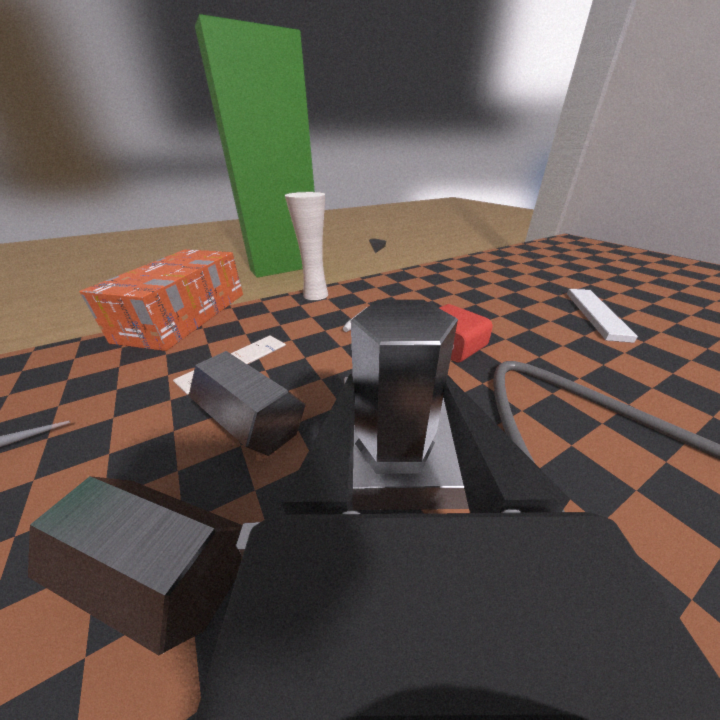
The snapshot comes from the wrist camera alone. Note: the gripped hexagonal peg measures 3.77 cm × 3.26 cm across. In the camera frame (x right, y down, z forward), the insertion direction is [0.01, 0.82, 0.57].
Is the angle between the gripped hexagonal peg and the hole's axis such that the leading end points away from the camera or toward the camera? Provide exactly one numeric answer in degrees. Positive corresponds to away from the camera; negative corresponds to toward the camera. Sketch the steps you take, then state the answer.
If it were straight, the gripped hexagonal peg would be seen about 42° from end-on
It's seen about 42° from end-on
Its back end leans 42 - 42 = 0°
So: 0
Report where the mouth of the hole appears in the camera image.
(394, 443)
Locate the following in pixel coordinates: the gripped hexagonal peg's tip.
(395, 433)
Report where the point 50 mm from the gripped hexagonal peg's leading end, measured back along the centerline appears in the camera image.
(402, 340)
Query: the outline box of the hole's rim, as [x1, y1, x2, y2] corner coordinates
[357, 417, 433, 473]
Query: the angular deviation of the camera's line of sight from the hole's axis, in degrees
40°
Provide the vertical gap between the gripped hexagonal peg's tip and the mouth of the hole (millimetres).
6.9 mm
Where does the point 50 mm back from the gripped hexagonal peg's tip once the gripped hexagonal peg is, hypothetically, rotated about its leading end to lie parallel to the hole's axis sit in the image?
(402, 339)
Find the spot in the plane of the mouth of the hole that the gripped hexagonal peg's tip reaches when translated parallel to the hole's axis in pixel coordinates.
(395, 442)
